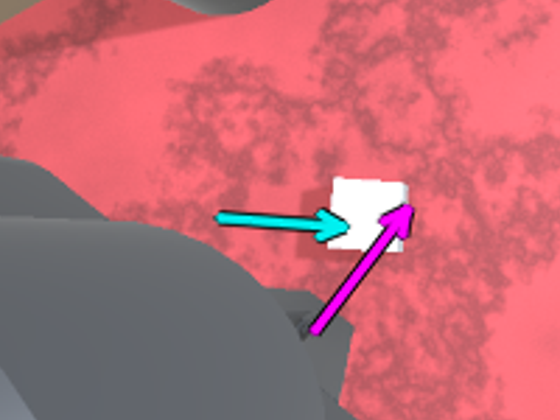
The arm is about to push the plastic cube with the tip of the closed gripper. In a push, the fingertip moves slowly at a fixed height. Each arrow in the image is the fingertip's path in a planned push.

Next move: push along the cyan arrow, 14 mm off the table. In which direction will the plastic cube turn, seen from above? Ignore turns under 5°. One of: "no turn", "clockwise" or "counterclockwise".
counterclockwise

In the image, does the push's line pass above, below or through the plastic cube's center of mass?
Below it

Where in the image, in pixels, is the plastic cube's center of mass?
(369, 215)

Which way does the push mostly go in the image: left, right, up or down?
right

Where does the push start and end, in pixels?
From (220, 218) to (342, 227)
